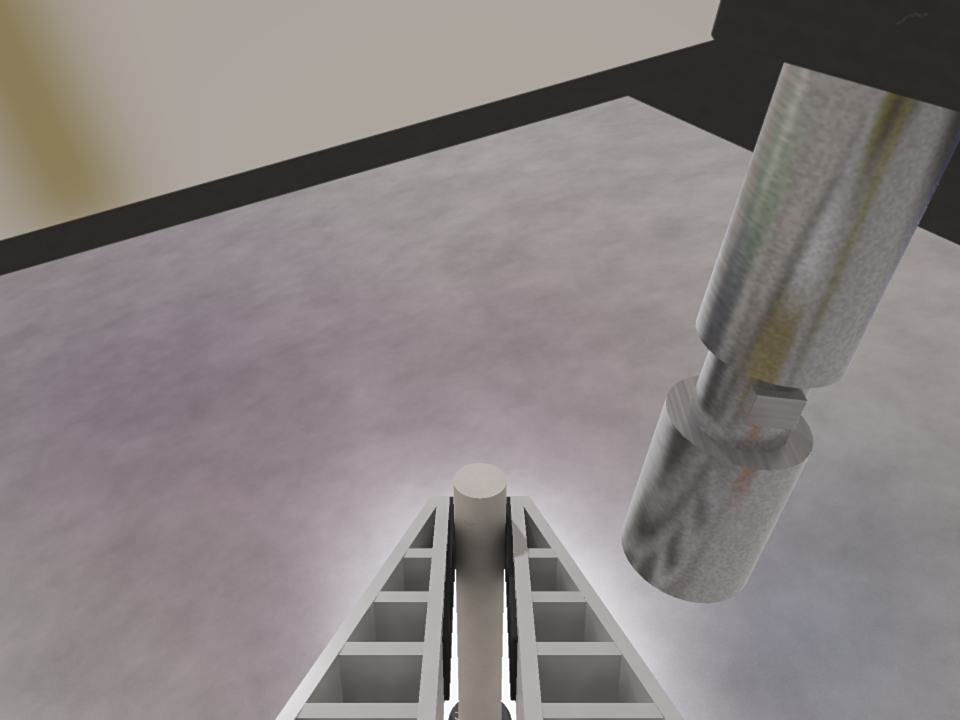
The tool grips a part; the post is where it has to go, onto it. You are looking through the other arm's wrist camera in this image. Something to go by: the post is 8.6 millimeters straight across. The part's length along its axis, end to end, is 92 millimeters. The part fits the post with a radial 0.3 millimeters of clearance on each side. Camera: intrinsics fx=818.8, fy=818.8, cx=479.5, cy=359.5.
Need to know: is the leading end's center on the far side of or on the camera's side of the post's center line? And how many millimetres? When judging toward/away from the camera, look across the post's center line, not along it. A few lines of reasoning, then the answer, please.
Leading end at (684, 551), post at (479, 480)
Gap along the axis ≈ 2.8 mm
Pushed straight on, it lands at (681, 565)
Its miss has a component of 62.7 px towards the camera
Scale that way ≈ 4.59 px/mm
Offset = 62.7 / 4.59 = 13.7 mm
Answer: Camera's side, 13.7 mm

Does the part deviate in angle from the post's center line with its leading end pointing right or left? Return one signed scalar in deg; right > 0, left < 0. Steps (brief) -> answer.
Leading end at (684, 551)
50 mm back along its center line: (816, 230)
If it were straight, that would be at (746, 216)
The difference has a component of 68.3 px right
At about 9.78 px/mm, that's 68.3 / 9.78 = 7.0 mm
Its rear end leans asin(7.0 / 50) = 8° that way, so its leading end points left
Answer: -8

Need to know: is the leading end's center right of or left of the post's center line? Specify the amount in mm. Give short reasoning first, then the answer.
Leading end at (684, 551), post at (479, 480)
Gap along the axis ≈ 2.8 mm
Pushed straight on, it lands at (681, 565)
Its miss has a component of 207.3 px right
Scale that way ≈ 6.67 px/mm
Offset = 207.3 / 6.67 = 31.1 mm
Answer: Right, 31.1 mm

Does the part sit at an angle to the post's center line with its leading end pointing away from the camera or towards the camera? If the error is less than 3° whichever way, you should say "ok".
ok
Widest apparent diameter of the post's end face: 53 px
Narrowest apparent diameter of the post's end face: 35 px
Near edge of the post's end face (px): (475, 498)
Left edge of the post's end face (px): (453, 477)
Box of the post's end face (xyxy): [453, 463, 506, 498]
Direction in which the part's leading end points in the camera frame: [-0.13, 0.81, 0.58]
